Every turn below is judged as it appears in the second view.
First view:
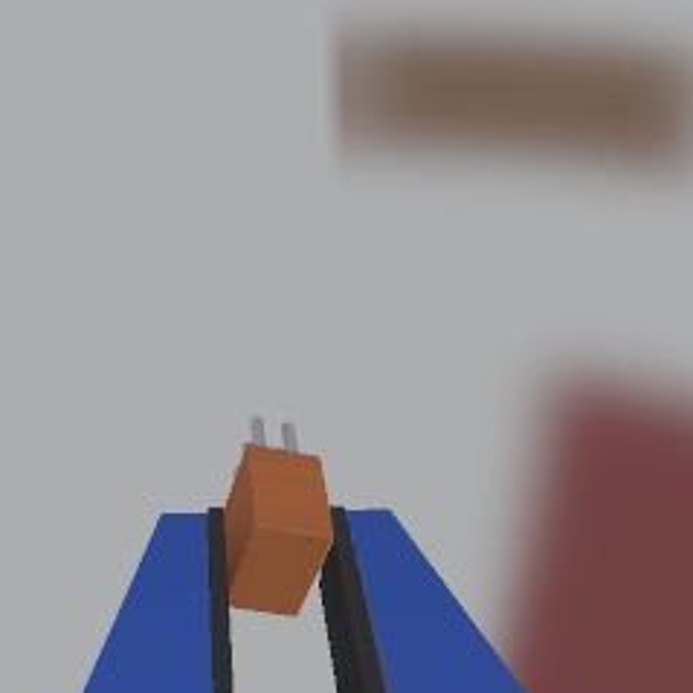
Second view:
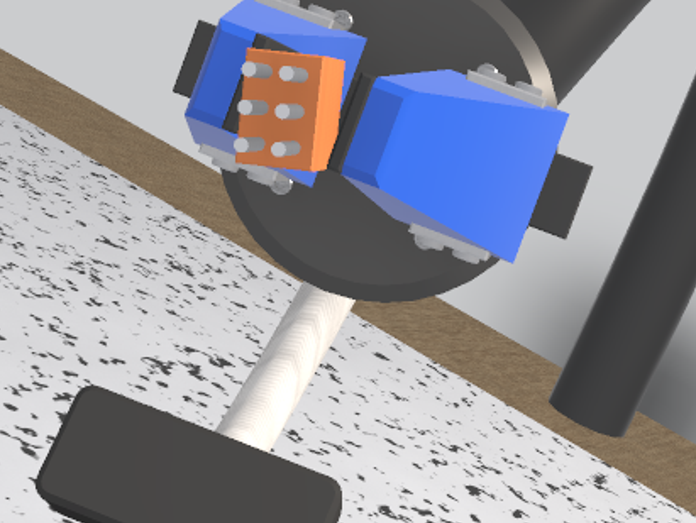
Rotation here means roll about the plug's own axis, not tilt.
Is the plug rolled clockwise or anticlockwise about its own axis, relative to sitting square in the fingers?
anticlockwise

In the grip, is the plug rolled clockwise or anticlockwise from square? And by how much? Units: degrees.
anticlockwise, 14°
